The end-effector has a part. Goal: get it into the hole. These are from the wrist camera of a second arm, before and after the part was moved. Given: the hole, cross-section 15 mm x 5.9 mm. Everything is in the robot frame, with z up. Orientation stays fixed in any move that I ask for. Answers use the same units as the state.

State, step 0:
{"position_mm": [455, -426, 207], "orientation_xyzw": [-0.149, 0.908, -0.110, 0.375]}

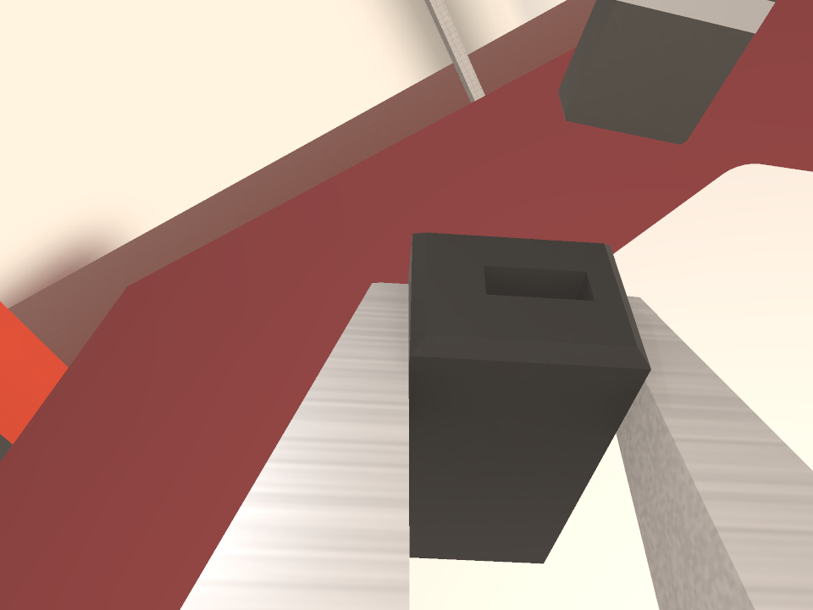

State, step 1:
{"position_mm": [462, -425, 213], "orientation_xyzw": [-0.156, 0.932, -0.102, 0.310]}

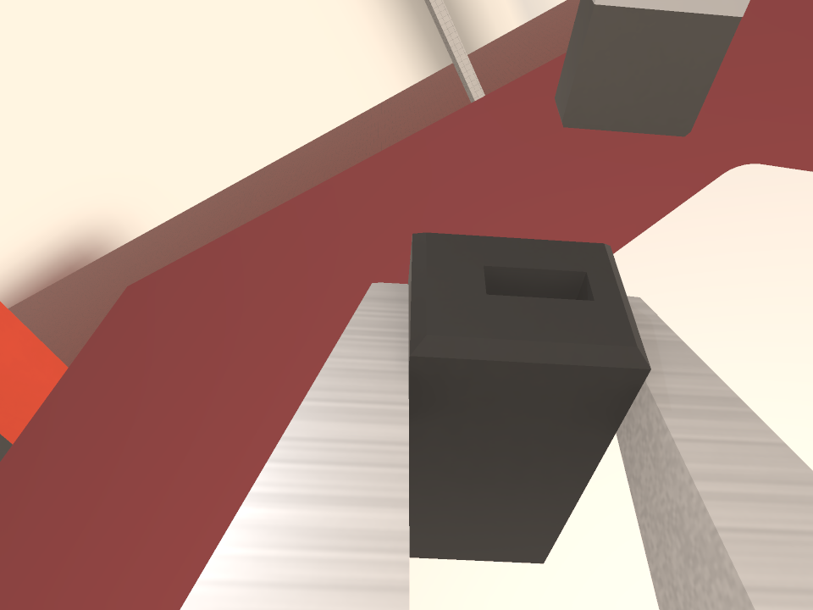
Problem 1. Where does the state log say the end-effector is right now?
[462, -425, 213]
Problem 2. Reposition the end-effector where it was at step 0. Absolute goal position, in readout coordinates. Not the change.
[455, -426, 207]
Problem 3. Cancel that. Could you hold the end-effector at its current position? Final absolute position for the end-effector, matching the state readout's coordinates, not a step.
[462, -425, 213]
